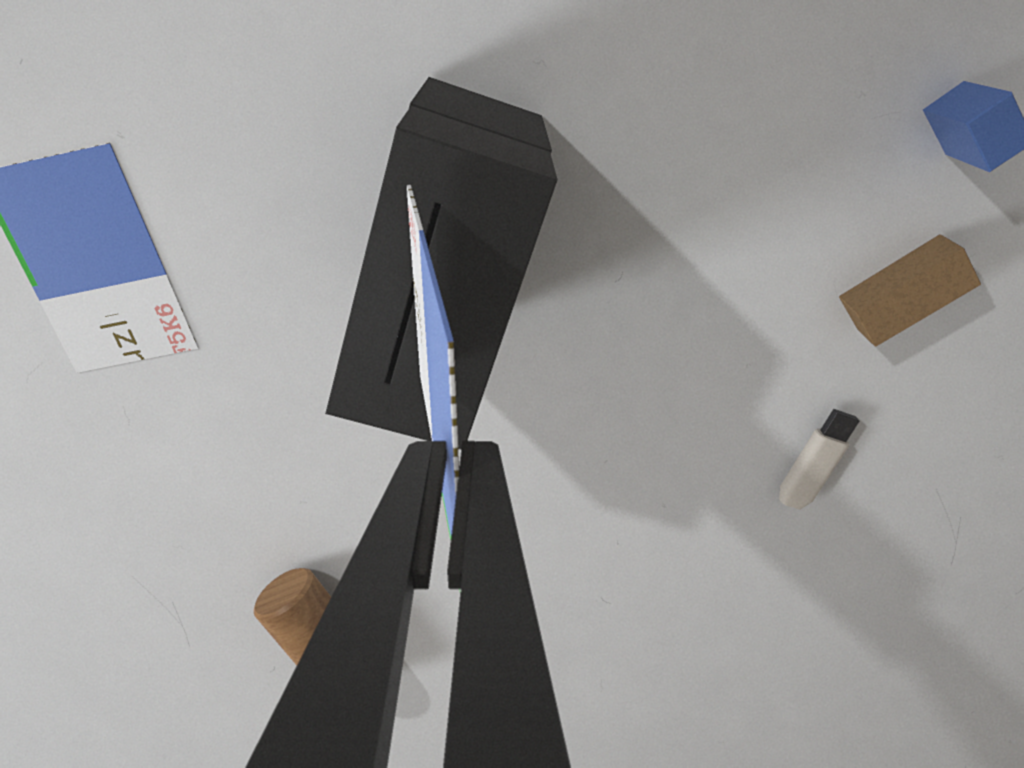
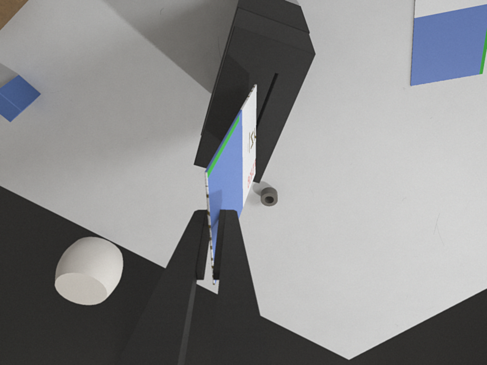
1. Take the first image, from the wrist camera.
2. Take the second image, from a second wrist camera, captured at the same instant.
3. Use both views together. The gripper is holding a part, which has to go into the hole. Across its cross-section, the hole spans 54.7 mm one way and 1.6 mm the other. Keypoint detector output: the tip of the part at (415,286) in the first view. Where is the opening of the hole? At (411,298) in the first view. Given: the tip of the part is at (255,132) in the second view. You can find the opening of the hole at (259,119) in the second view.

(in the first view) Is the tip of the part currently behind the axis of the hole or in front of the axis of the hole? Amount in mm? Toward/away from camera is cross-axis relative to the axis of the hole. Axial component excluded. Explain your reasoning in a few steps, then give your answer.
The first view: tip at (415,286), hole at (411,298)
The second view: tip at (255,132), hole at (259,119)
Let g be the gap along the axis, d the offset away from the first view's camera, and s the offset to the right in the first view
s ≈ 0.3 mm
In the first view it looks -3.4 mm out along the axis: 0.38 g + 0.93 d = -3.4
In the second view it looks 7.1 mm out along the axis: 0.46 g - 0.85 d - 0.27 s = 7.1
Solving: g = 5.0 mm, d = -5.7 mm
Final answer: In front, 5.7 mm
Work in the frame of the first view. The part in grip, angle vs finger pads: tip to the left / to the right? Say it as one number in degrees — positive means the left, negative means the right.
12
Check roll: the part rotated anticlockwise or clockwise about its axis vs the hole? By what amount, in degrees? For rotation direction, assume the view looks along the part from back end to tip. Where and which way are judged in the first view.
Anticlockwise, 18 deg
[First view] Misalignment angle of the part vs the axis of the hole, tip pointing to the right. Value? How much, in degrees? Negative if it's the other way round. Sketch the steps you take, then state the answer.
Tip at (415,286)
50 mm back along its center line: (435,379)
If it were straight, that would be at (392,370)
The difference has a component of 43.8 px to the right
At about 4.84 px/mm, that's 43.8 / 4.84 = 9.0 mm
Its back end leans asin(9.0 / 50) = 10° that way, so its tip points to the left
Final answer: -10
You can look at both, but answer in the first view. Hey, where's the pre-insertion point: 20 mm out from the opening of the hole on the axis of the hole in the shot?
(403,327)
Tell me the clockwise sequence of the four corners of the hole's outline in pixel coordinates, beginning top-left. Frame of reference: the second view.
(274,74), (277,75), (245,157), (243,156)
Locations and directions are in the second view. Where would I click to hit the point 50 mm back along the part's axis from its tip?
(233,181)
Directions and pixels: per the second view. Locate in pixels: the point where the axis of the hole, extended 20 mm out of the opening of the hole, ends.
(258,137)
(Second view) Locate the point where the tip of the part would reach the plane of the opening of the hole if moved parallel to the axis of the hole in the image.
(255,127)
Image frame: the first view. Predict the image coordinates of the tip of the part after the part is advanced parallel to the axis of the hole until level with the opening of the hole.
(417,280)
